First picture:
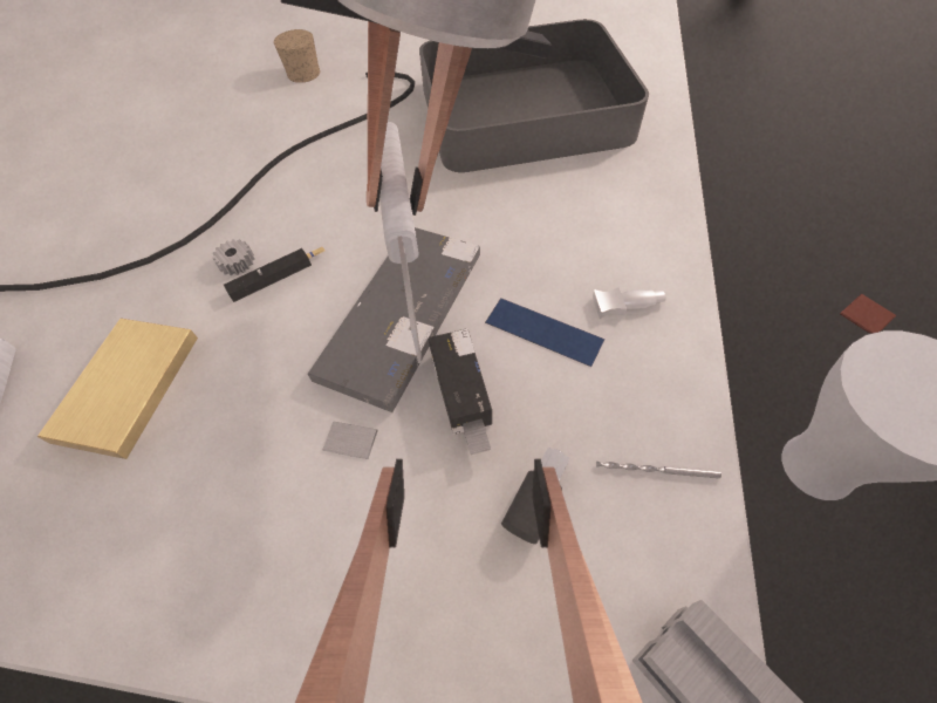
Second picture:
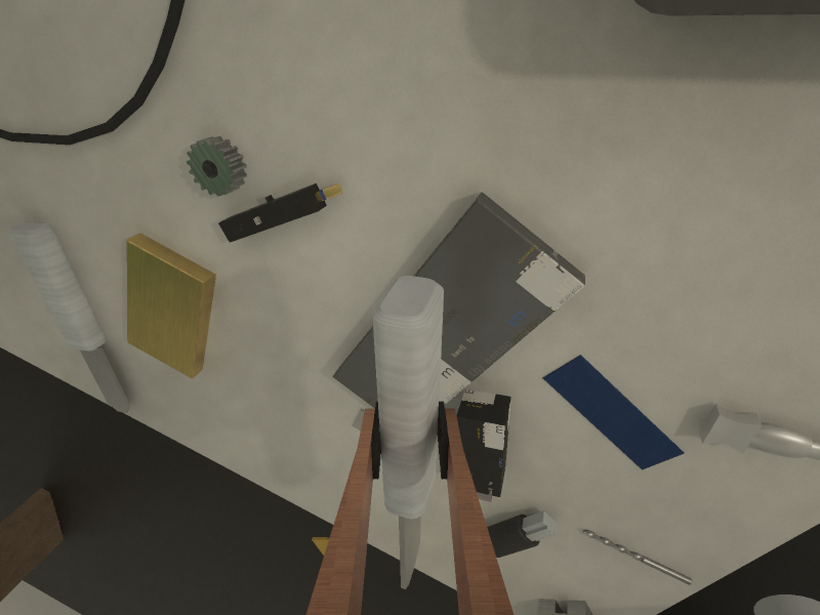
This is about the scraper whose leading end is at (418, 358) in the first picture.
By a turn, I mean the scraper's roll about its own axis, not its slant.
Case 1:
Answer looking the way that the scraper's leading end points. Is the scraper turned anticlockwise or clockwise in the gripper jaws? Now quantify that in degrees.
clockwise, 18°
